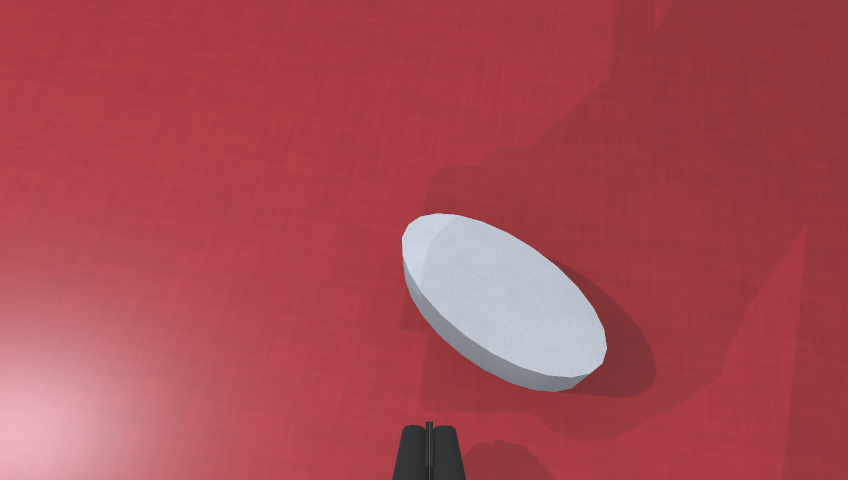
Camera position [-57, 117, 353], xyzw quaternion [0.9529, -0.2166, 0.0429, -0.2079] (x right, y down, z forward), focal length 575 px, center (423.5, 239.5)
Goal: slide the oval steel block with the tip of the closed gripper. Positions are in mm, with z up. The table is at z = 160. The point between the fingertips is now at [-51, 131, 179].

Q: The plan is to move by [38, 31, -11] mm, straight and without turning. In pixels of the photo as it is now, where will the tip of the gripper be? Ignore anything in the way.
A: [491, 308]

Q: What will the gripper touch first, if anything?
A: The oval steel block
